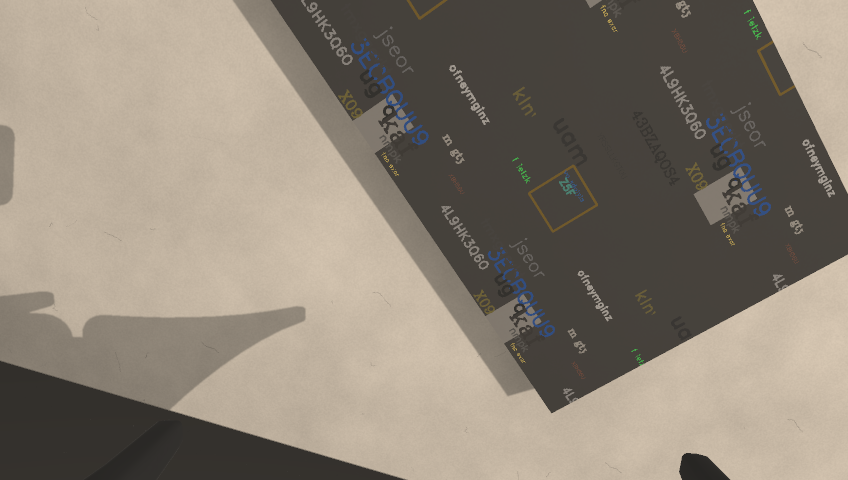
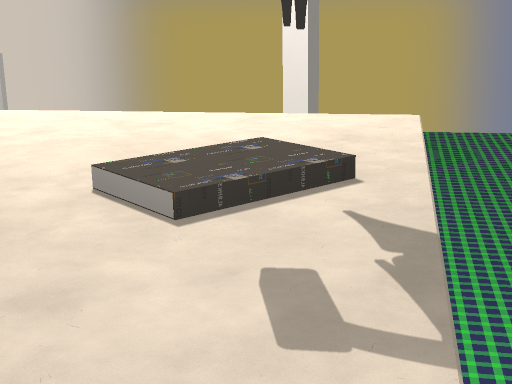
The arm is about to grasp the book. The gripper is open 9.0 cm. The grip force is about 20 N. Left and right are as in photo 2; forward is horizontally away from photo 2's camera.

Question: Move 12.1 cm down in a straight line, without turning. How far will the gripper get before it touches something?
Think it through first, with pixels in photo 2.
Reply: Path of the gripper's tip: [293, 27] to [293, 181]
Height above the table: 13.2 cm to 1.1 cm
After 11.2 cm, a finger hits the book at [285, 158].
Answer: About 11.2 cm
